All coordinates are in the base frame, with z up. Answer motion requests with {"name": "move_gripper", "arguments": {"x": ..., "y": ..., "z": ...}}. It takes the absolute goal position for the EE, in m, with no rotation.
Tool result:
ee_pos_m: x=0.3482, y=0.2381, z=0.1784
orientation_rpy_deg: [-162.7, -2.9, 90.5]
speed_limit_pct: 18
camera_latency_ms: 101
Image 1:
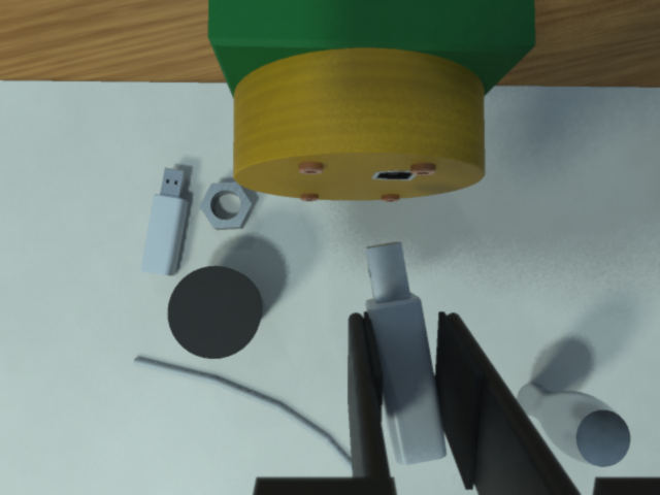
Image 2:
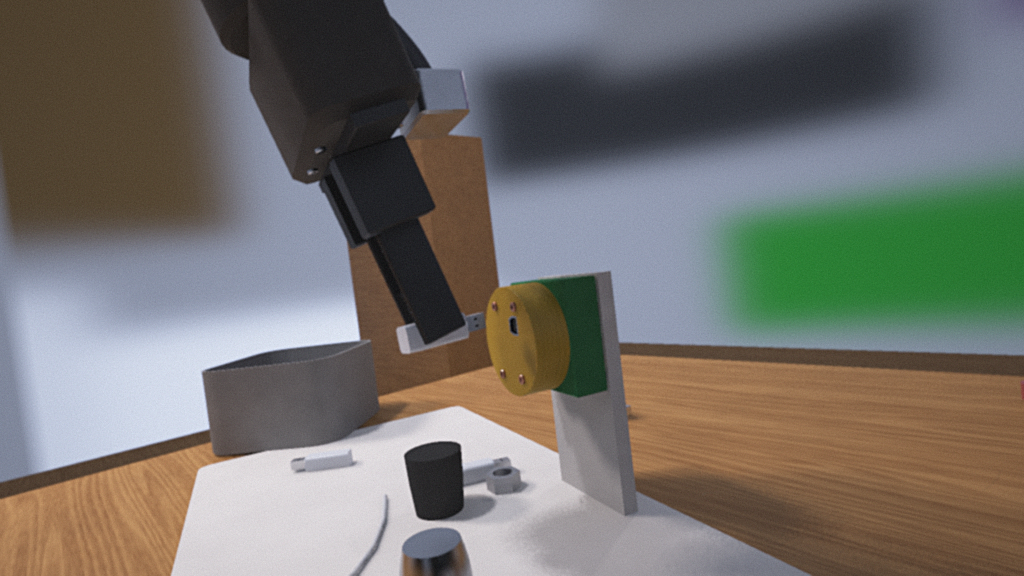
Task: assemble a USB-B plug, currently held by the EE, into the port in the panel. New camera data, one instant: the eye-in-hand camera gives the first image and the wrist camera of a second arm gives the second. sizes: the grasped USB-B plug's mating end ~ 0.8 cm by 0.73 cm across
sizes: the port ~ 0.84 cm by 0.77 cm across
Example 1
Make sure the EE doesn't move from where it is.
{"name": "move_gripper", "arguments": {"x": 0.3482, "y": 0.2381, "z": 0.1784}}
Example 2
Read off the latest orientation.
[-162.7, -2.9, 90.5]
